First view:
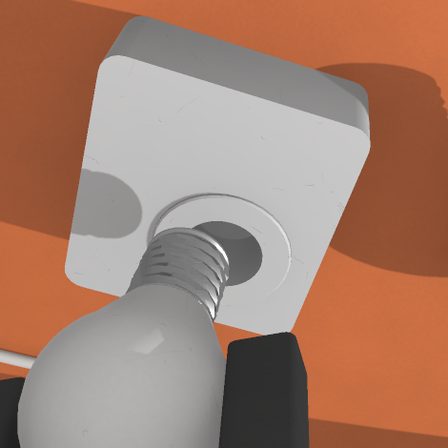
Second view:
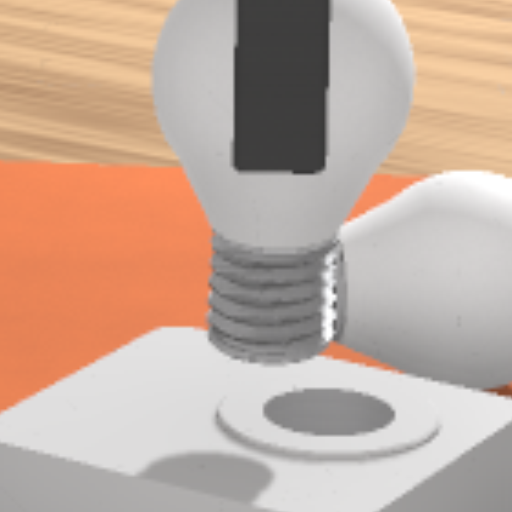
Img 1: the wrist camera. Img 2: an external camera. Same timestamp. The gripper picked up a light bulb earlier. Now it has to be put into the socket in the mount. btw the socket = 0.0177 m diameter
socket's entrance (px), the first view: x=221, y=254
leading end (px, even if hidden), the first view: x=188, y=258
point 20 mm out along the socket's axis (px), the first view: x=206, y=319
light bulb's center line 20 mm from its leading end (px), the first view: x=161, y=332
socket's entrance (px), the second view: x=328, y=411
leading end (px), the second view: x=268, y=340
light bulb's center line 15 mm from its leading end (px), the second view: x=274, y=236
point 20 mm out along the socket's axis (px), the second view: x=334, y=272
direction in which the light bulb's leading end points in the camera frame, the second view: [0.00, 0.89, 0.45]
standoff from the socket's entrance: 11.1 mm
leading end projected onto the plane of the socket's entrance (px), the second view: x=266, y=417
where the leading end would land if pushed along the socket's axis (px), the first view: x=198, y=225
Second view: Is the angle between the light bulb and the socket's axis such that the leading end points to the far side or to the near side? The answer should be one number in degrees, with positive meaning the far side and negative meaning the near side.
+5
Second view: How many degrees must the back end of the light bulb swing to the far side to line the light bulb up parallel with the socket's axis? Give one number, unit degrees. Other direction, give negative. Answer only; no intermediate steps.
+5
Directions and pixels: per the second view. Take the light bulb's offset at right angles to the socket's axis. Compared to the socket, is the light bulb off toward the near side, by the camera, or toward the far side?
Toward the near side, 2.8 mm.
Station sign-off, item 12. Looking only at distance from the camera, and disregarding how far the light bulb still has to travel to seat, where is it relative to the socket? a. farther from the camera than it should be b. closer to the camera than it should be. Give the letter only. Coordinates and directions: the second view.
b
